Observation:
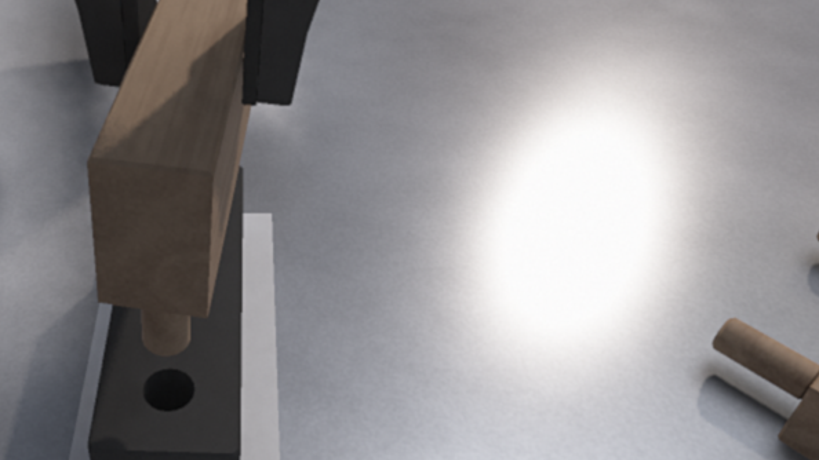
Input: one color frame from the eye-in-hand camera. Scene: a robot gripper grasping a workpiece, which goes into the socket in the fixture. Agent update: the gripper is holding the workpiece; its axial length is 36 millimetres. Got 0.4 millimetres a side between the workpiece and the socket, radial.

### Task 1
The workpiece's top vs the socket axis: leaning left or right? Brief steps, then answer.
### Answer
Lower end at [193, 232]
30 mm back along its center line: [197, 65]
If it were straight, that would be at [187, 62]
The difference has a component of 9.8 px right
At about 7.66 px/mm, that's 9.8 / 7.66 = 1.3 mm
Its top leans asin(1.3 / 30) = 2° that way, so its lower end points left
Answer: Right

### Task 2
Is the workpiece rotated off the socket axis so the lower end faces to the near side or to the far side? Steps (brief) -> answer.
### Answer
If it were straight, the workpiece would be seen about 48° from end-on
It's seen about 46° from end-on
Its top leans 48 - 46 = 2° to the near side, so its lower end points to the far side
Answer: Far side

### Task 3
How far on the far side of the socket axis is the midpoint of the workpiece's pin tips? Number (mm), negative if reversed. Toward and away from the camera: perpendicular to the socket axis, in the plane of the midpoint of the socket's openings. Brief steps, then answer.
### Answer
Lower end at [193, 232], socket at [179, 280]
Gap along the axis ≈ 9.1 mm
Pushed straight in, it lands at [194, 275]
Its miss has a component of 4.5 px to the far side
Scale that way ≈ 4.5 px/mm
Offset = 4.5 / 4.5 = 1.0 mm
Answer: 1.0

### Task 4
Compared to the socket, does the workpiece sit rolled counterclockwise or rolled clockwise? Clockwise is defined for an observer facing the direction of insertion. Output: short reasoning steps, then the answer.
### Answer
Across its lower end, its midline runs from [173, 230] to [213, 235]
Matched to the socket, that would run from [173, 231] to [213, 233]
So it's rolled about 7° clockwise
Answer: Clockwise
